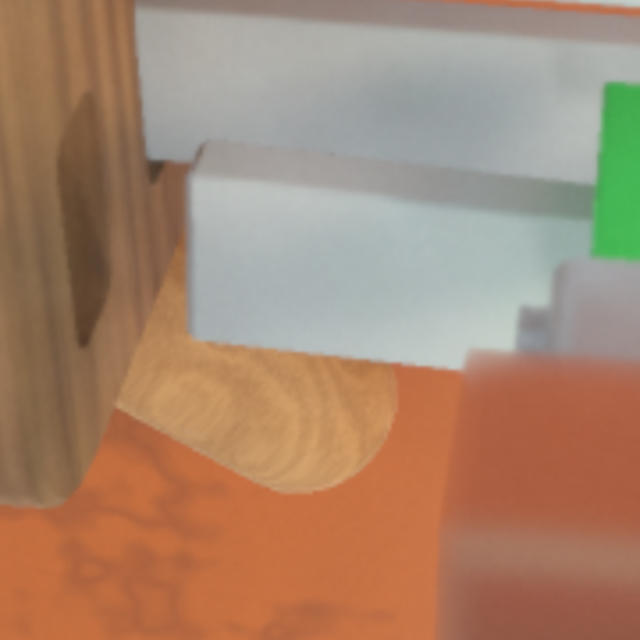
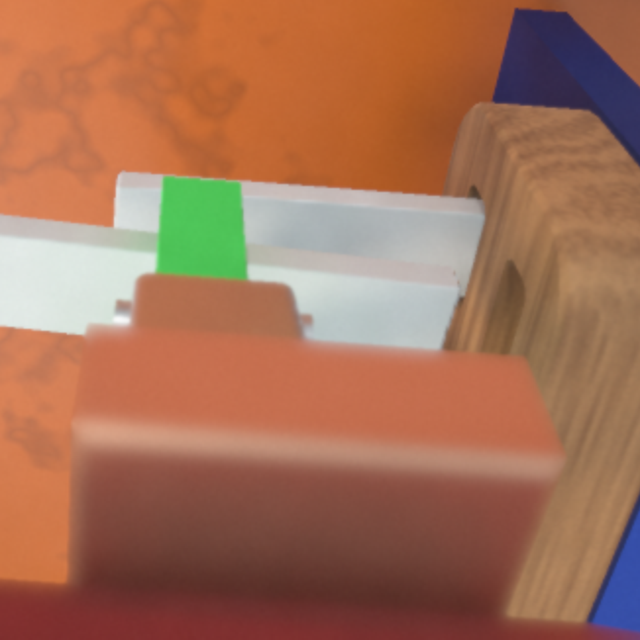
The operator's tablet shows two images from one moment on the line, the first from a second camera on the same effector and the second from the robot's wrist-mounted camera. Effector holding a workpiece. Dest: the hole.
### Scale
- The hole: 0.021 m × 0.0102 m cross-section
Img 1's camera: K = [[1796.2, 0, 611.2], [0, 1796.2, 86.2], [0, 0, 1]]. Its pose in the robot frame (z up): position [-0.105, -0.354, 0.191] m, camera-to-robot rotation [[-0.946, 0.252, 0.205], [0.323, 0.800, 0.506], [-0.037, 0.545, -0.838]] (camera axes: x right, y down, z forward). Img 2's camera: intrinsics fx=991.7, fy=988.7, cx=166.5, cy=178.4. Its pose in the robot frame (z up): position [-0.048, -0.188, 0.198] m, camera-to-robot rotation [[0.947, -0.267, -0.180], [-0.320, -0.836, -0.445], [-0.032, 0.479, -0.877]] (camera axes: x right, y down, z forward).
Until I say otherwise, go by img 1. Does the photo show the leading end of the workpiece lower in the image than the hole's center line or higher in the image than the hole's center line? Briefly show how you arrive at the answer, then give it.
Leading end at x=193, y=239, hole at x=85, y=221
Gap along the axis ≈ 8.5 mm
Pushed straight in, it lands at x=85, y=231
Its miss has a component of 10.0 px toward the bottom of the picture
Scale that way ≈ 12.66 px/mm
Offset = 10.0 / 12.66 = 0.8 mm
Answer: Lower

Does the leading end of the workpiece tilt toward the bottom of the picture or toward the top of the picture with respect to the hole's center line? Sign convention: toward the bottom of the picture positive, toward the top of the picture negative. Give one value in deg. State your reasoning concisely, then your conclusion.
Leading end at x=193, y=239
20 mm back along its center line: x=443, y=268
If it were straight, that would be at x=444, y=259
The difference has a component of 9.7 px toward the bottom of the picture
At about 12.61 px/mm, that's 9.7 / 12.61 = 0.8 mm
Its rear end leans asin(0.8 / 20) = 2° that way, so its leading end points toward the top of the picture
Answer: -2

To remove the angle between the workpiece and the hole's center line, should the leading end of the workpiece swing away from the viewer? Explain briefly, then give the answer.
If it were straight, the workpiece would be seen about 78° from end-on
It's seen about 79° from end-on
Its rear end leans 79 - 78 = 1° away from the viewer, so its leading end points toward the viewer
Answer: Yes

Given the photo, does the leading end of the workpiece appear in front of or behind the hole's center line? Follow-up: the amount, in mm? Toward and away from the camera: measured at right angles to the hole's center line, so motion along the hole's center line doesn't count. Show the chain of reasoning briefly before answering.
Img 1: leading end at x=193, y=239, hole at x=85, y=221
Img 2: leading end at x=444, y=321, hole at x=500, y=329
Let g be the gap along the axis, d the offset away from img 1's camera, and s the offset downward in img 1
s ≈ 0.8 mm
In img 1 it looks 8.3 mm out along the axis: 0.96 g + 0.27 d = 8.3
In img 2 it looks -0.5 mm across the axis (down is positive): -0.96 d - 0.26 s = -0.5
Solving: g = 8.6 mm, d = 0.3 mm
Answer: Behind, 0.3 mm
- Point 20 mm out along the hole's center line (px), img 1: x=337, y=241
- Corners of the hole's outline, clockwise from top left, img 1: x=92, y=76, x=114, y=283, x=79, y=363, x=53, y=150
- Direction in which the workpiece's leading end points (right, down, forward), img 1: [-0.99, -0.12, -0.03]
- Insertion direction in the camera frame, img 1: [-1.00, -0.08, -0.01]
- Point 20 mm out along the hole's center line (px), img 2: x=365, y=319
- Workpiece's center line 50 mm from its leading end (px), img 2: x=104, y=282
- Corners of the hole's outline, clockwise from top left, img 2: x=508, y=251, x=528, y=291, x=493, y=407, x=476, y=363
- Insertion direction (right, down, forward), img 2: [1.00, 0.08, 0.01]
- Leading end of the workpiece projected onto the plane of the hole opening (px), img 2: x=502, y=326

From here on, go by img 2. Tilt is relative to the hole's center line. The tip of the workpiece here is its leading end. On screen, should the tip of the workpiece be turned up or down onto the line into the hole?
up
